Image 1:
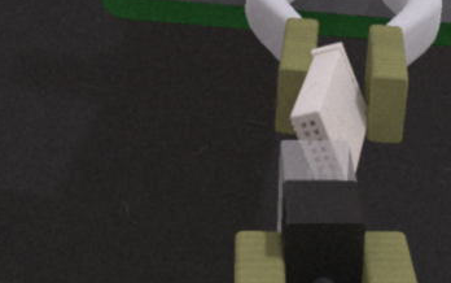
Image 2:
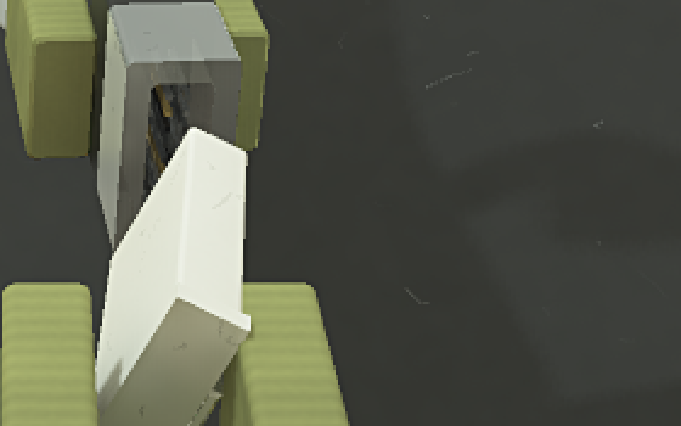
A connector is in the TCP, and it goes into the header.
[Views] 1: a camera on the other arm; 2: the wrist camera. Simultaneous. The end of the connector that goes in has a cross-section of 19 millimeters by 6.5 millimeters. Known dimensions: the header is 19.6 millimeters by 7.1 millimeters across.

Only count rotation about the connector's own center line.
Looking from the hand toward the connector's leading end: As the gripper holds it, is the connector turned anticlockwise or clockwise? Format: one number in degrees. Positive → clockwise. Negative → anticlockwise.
24
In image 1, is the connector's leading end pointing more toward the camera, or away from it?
Toward
